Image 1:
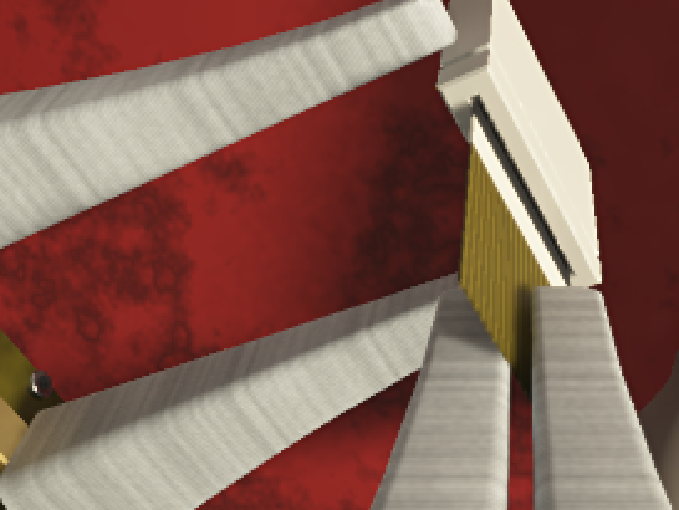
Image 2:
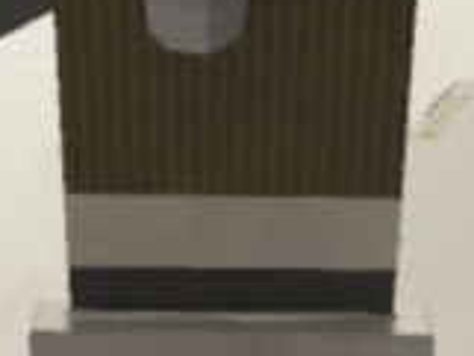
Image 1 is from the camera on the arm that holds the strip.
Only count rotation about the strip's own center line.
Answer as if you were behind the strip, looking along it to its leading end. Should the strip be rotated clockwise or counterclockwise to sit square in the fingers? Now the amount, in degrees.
25° clockwise
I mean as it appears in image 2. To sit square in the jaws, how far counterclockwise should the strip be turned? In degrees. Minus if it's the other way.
-25
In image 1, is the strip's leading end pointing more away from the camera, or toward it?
Away
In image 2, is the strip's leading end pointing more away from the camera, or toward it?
Away
